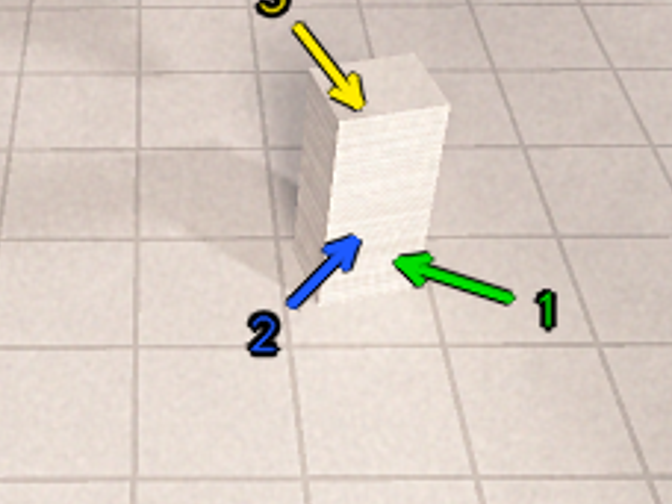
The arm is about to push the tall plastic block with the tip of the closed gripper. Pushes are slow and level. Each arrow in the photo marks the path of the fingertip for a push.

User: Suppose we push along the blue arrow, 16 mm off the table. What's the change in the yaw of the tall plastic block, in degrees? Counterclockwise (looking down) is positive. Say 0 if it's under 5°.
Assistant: 0
